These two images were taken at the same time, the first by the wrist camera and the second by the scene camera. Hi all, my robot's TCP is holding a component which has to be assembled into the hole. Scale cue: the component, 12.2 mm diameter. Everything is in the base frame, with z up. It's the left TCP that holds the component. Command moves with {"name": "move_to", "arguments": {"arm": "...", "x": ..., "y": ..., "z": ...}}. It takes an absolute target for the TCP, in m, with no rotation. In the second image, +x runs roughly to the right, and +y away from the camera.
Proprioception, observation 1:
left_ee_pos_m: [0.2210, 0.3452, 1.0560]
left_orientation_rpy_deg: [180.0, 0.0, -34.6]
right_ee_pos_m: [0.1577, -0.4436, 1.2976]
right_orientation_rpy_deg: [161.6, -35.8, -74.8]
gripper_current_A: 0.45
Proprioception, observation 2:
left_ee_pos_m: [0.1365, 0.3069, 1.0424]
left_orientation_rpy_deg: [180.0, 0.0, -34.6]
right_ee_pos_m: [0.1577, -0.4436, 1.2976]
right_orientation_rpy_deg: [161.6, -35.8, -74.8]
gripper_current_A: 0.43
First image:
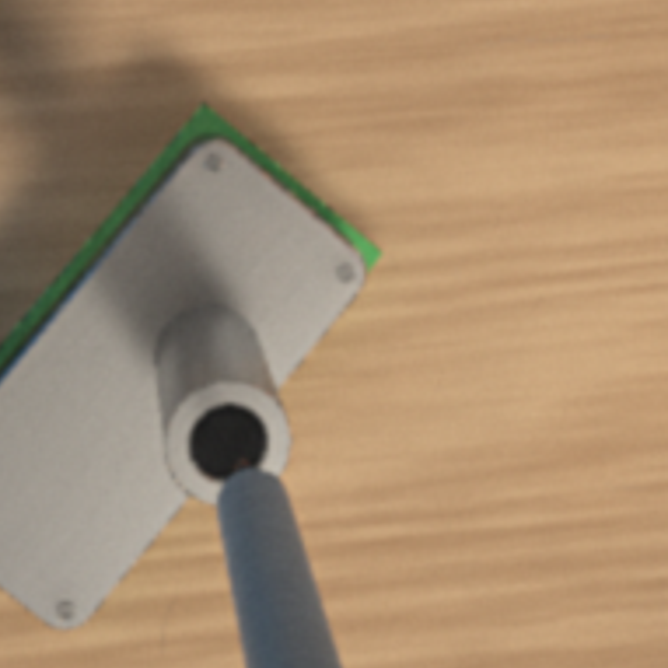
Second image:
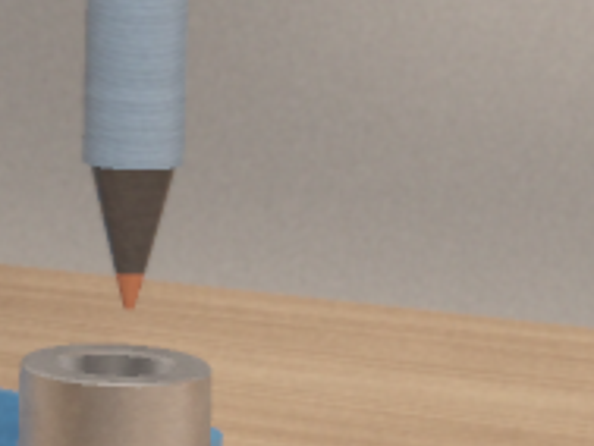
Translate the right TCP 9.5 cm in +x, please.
{"name": "move_to", "arguments": {"arm": "right", "x": 0.2527, "y": -0.4436, "z": 1.2976}}
